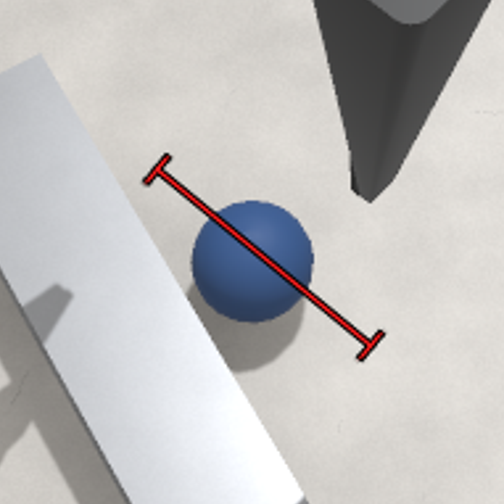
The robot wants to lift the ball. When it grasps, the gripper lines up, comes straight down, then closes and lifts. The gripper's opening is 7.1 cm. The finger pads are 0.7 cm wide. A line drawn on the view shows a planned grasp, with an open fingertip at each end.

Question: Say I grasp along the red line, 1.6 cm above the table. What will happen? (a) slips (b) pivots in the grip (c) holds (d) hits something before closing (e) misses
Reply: c
